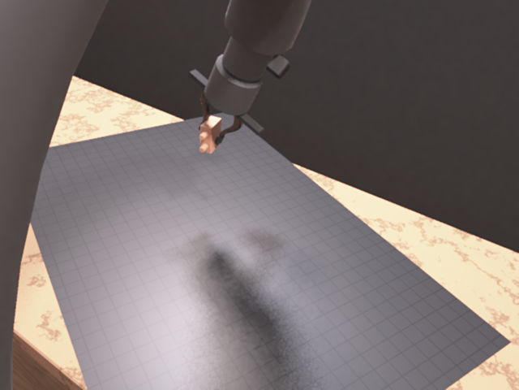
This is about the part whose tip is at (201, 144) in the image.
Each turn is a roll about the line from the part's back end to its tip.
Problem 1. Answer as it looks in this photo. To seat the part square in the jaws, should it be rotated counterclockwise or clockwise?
Clockwise
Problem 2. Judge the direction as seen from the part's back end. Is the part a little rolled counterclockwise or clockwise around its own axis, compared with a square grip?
Clockwise
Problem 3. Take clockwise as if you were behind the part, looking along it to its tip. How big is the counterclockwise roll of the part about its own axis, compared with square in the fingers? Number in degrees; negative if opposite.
-23
